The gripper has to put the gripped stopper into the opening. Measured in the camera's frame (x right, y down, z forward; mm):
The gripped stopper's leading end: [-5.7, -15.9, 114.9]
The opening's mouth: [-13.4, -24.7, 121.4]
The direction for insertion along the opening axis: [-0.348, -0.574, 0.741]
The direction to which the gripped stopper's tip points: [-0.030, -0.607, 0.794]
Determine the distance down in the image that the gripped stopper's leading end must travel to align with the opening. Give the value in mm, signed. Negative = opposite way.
-3.0
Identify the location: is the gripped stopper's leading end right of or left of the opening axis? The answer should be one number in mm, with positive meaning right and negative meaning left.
3.6
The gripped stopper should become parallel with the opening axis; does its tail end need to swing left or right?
Right
